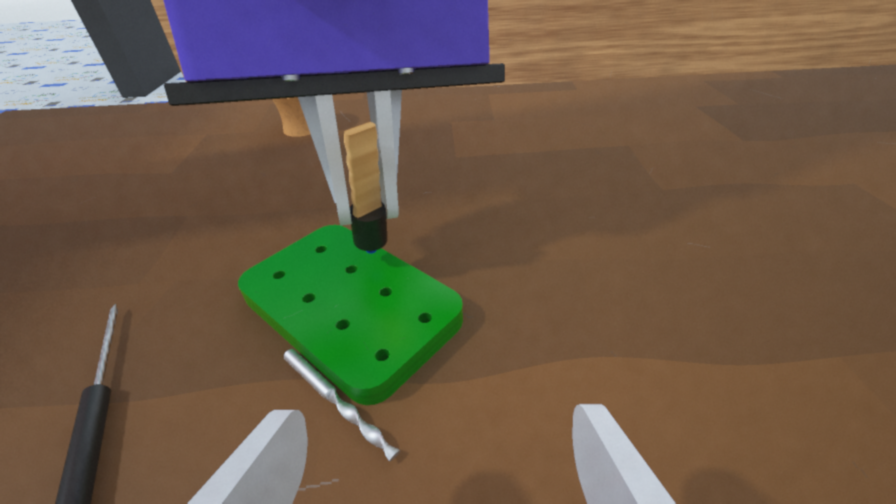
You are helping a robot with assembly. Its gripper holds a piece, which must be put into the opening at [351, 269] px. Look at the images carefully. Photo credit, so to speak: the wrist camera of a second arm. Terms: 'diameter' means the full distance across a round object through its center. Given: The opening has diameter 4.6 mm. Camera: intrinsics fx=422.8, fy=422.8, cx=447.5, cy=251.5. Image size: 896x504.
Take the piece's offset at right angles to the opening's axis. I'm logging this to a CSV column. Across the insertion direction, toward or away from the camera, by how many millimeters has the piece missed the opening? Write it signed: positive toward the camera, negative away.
-3
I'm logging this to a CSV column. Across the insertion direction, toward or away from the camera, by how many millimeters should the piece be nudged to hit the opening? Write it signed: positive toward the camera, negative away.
3
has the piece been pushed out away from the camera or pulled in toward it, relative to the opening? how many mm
pushed out away from the camera, 3 mm
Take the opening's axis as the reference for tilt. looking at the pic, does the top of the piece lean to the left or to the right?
right
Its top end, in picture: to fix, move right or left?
left
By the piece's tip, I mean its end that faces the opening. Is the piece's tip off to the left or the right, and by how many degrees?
The left, 4°
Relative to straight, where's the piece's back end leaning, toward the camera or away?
It's leaning toward the camera.
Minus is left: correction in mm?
-9 mm
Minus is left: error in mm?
9 mm
